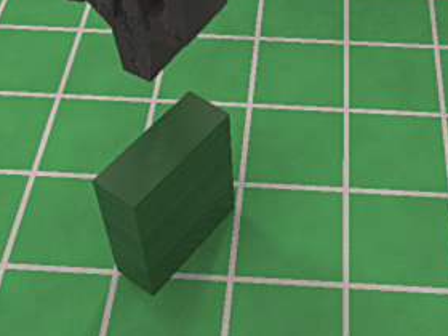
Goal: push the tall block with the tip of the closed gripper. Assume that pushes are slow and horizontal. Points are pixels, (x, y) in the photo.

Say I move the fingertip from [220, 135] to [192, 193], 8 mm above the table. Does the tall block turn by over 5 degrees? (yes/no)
no
